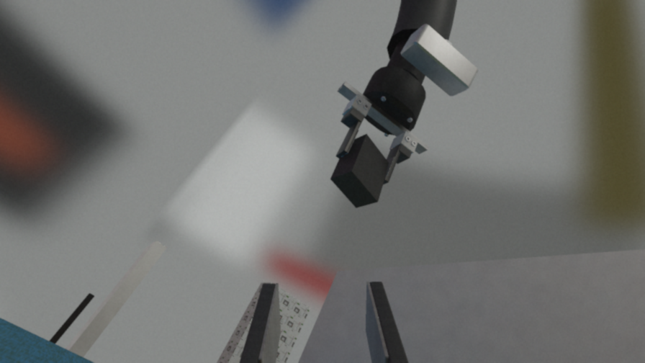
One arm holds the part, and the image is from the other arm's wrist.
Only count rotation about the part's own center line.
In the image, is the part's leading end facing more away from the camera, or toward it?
toward
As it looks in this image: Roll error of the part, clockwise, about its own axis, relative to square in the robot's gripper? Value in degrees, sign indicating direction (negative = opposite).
16
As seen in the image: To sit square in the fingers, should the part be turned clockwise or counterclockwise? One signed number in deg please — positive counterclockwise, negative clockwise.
16
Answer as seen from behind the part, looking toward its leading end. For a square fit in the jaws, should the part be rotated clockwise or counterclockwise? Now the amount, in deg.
clockwise, 16°
